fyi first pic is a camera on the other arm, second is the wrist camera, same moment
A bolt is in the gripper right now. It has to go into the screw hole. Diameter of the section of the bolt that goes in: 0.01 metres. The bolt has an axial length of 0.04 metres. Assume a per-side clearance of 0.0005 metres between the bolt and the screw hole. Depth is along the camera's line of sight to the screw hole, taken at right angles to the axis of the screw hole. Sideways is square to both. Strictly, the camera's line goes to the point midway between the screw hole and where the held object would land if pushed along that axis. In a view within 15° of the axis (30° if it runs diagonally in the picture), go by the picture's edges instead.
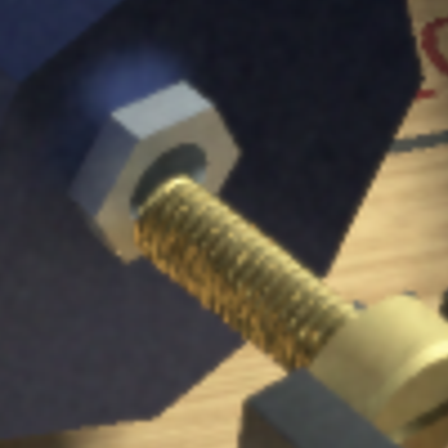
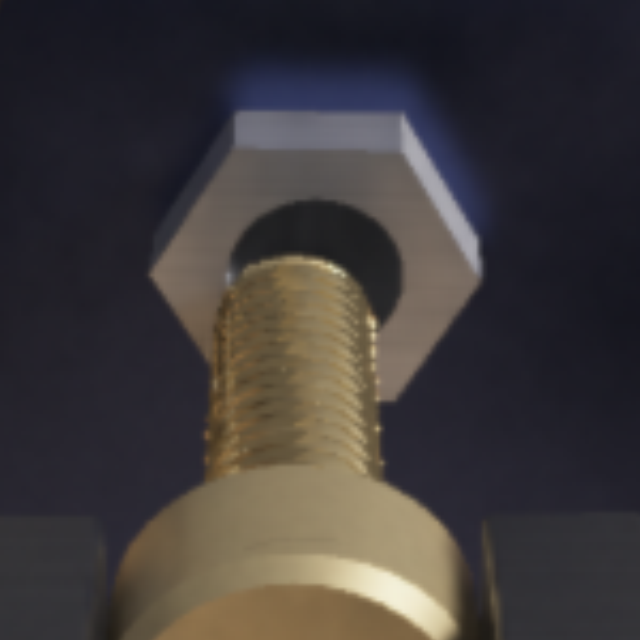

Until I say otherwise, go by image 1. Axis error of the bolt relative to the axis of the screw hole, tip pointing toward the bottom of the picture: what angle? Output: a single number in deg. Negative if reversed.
1.1
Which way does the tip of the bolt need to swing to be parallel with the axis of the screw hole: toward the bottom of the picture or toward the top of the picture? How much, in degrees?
1.1 degrees up
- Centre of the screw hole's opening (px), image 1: (168, 185)
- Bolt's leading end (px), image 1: (164, 213)
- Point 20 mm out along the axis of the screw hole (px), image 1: (290, 288)
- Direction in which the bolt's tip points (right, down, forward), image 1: [-0.59, -0.54, 0.60]
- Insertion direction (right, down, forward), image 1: [-0.57, -0.56, 0.60]
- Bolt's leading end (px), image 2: (293, 323)
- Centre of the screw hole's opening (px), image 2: (315, 277)
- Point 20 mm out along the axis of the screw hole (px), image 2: (313, 456)
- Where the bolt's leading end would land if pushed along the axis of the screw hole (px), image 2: (293, 312)
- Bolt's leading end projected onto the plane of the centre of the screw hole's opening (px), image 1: (157, 207)
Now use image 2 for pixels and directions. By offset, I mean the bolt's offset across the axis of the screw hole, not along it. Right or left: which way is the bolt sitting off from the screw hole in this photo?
left
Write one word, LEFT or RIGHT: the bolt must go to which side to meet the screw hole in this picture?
RIGHT
